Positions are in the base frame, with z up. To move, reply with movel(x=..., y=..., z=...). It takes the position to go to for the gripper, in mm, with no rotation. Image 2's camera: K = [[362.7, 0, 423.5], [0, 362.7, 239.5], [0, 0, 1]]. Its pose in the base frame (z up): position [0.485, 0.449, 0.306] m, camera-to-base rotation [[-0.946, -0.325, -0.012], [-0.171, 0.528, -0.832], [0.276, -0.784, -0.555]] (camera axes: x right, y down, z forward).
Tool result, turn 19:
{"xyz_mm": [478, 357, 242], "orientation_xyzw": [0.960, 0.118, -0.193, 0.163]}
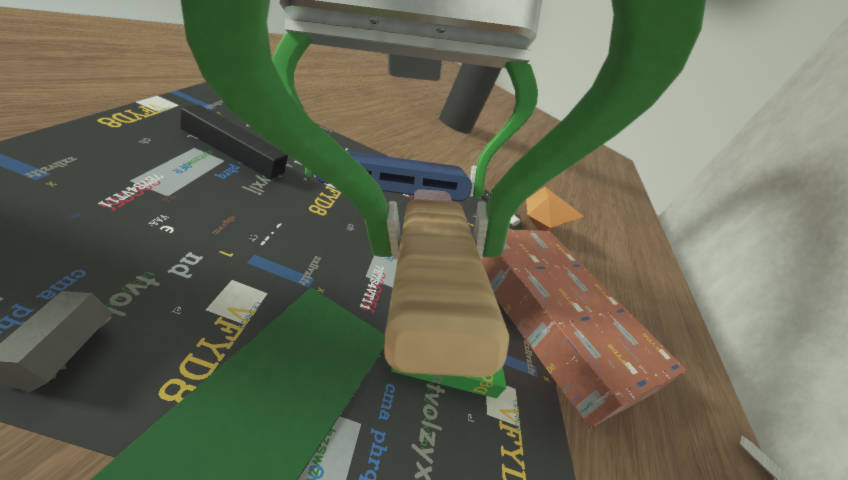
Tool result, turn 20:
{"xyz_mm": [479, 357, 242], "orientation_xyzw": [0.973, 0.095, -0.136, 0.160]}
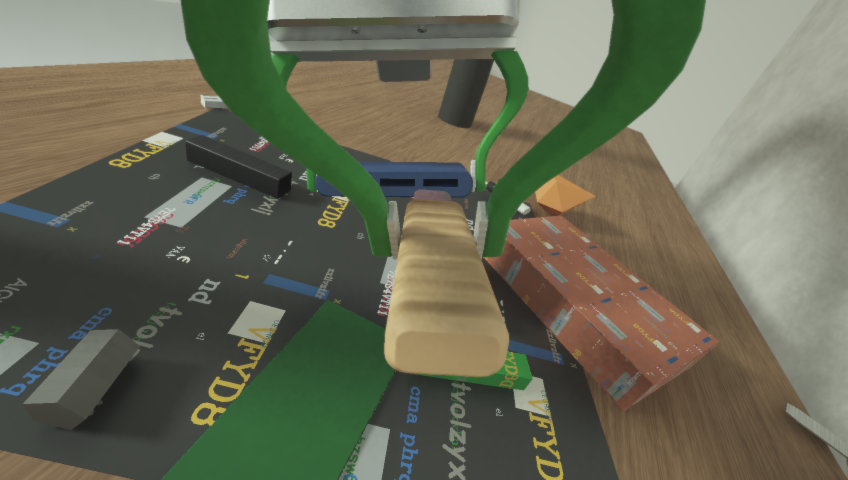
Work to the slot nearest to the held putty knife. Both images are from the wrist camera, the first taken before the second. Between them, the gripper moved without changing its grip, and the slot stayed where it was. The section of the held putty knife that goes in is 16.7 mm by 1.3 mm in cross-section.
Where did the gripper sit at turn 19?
[478, 357, 242]
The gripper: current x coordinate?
479
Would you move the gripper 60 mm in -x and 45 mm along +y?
movel(x=419, y=402, z=242)
